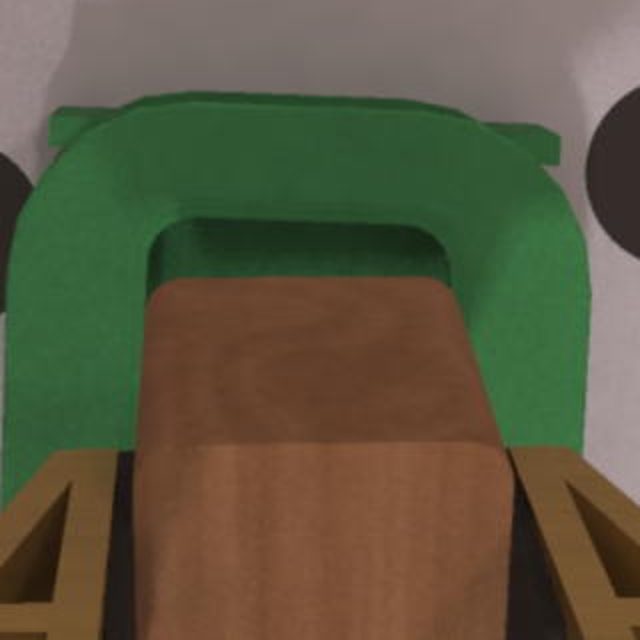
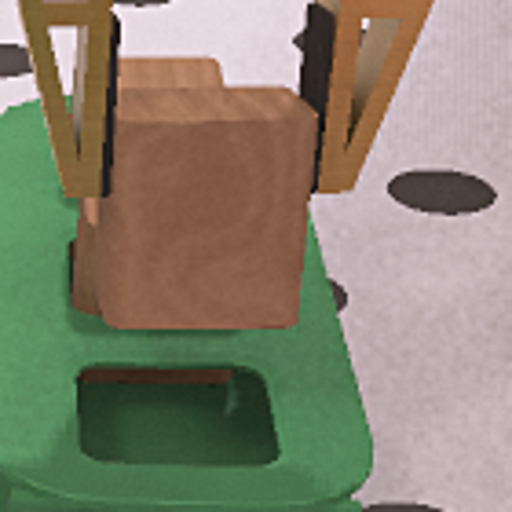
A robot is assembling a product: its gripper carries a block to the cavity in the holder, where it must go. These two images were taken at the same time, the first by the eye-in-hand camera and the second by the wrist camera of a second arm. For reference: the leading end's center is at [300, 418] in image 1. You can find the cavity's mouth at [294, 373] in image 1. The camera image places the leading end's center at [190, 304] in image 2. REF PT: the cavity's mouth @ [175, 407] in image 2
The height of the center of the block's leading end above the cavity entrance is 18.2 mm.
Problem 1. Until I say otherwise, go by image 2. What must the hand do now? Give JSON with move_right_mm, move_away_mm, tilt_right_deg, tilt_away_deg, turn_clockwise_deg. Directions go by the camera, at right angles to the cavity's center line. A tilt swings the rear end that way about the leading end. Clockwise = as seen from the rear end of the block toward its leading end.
{"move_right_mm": -0.3, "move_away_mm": 0.0, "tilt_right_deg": 3, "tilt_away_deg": -13, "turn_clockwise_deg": 2}
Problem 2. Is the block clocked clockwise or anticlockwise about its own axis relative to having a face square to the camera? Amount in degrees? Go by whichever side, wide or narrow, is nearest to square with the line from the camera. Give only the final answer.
9° anticlockwise
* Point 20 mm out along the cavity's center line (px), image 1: [305, 424]
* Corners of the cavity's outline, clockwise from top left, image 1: [148, 216], [453, 228], [439, 527], [137, 517]
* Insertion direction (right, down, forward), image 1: [-0.02, -0.08, 1.00]
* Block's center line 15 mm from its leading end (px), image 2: [198, 204]
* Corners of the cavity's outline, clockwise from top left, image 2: [74, 356], [264, 360], [285, 462], [81, 457]
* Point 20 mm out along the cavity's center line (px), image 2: [189, 293]
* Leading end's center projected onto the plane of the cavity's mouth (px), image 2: [177, 407]
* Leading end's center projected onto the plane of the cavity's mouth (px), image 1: [291, 372]
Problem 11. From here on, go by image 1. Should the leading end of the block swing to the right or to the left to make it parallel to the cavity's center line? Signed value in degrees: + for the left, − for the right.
0
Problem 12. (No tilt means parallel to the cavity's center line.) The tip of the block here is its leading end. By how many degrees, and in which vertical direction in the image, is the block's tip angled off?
13° up
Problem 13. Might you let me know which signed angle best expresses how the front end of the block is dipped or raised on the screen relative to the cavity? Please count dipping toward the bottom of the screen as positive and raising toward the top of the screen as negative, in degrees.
-13°
